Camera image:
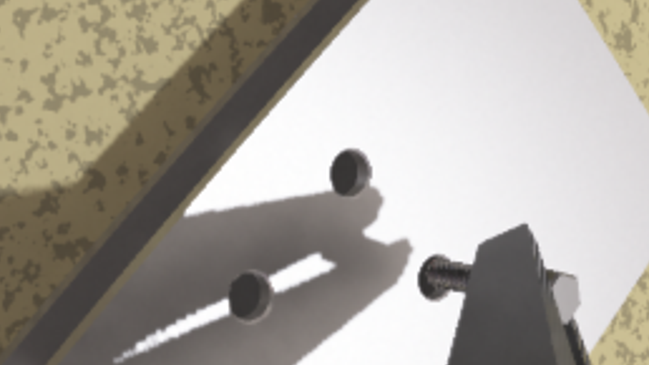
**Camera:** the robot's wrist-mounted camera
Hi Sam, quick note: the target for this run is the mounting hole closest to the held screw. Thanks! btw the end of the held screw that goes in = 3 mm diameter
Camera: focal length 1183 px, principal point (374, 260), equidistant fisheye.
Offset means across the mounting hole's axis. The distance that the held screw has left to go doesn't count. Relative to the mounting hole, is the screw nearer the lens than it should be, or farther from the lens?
Nearer

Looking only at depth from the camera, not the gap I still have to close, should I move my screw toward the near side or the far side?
Toward the far side.

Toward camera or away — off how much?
4.0 mm toward the camera.

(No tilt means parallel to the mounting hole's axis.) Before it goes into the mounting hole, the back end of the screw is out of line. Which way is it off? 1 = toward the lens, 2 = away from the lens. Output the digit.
2

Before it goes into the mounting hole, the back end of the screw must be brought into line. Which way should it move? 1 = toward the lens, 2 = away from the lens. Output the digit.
1
